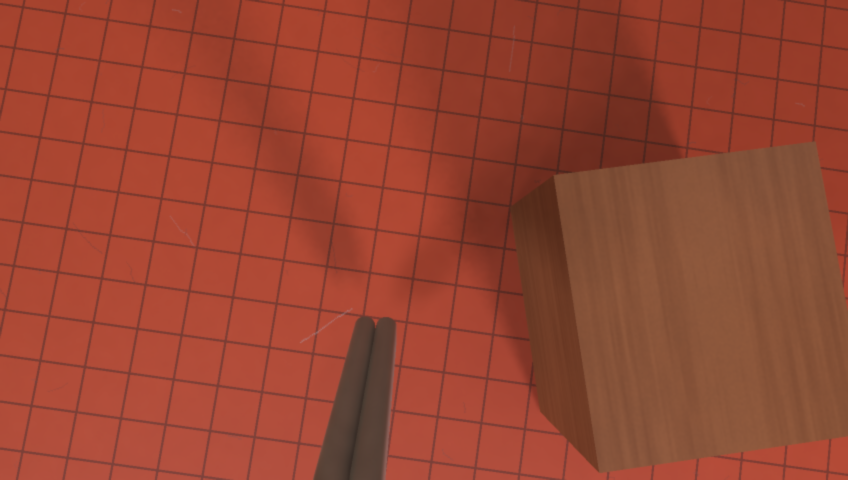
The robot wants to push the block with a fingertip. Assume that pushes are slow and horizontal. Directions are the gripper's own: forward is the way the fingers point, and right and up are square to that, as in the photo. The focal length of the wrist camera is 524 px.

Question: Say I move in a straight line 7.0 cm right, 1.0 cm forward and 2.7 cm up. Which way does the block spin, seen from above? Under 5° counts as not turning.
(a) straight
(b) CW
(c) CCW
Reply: b

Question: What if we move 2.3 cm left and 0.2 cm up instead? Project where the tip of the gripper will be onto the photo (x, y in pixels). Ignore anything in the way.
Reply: (296, 324)
